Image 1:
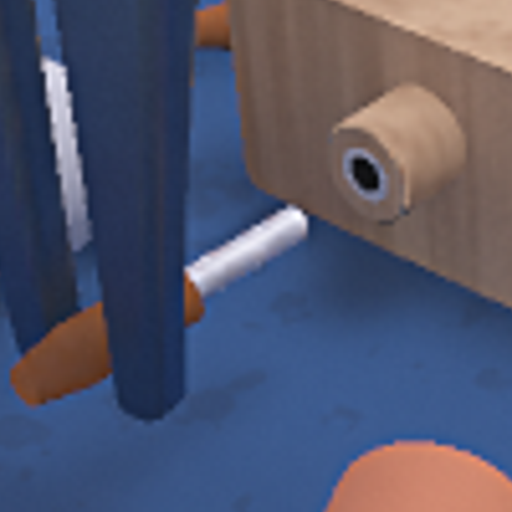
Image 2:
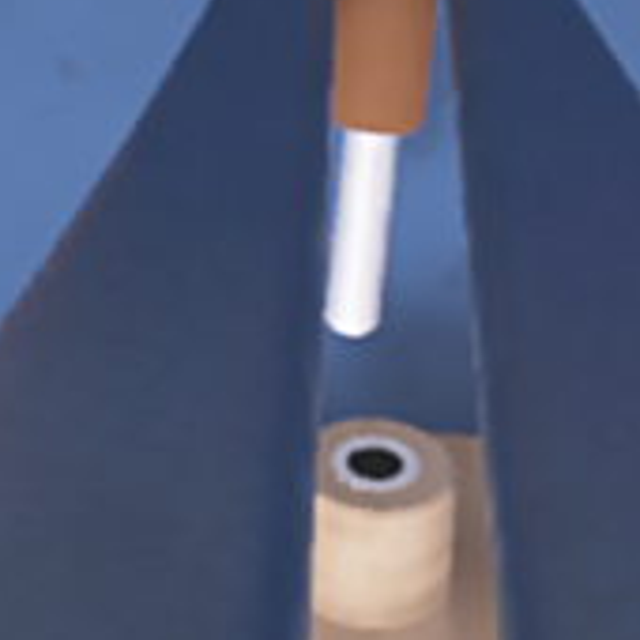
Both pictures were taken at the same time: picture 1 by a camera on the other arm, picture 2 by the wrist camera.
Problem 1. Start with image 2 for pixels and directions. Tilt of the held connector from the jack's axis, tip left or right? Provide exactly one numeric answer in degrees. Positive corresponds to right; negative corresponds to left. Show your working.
Tip at (351,325)
20 mm back along its center line: (376,89)
If it were straight, that would be at (361,88)
The difference has a component of 15.6 px right
At about 13.61 px/mm, that's 15.6 / 13.61 = 1.1 mm
Its back end leans asin(1.1 / 20) = 3° that way, so its tip points left
Answer: -3
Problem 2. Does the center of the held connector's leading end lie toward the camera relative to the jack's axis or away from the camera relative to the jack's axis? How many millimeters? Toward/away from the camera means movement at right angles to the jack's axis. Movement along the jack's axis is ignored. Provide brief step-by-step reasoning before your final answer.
Image 2: tip at (351,325), jack at (375,463)
Image 1: tip at (299,221), jack at (365,174)
Let g be the gap along the axis, d the offset away from image 2's camera, and s the offset to the right in image 2
s ≈ -2.4 mm
In image 2 it looks 10.1 mm out along the axis: 0.82 g + 0.58 d = 10.1
In image 1 it looks 0.3 mm across the axis (down is positive): 0.7 d - 0.72 s = 0.3
Solving: g = 13.8 mm, d = -2.0 mm
Answer: toward, 2.0 mm
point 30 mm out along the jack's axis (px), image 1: (185,294)
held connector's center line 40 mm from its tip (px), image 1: (24,386)
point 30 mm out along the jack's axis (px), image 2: (391,124)
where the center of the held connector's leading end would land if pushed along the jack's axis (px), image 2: (344,477)
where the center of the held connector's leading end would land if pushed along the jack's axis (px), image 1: (380,167)
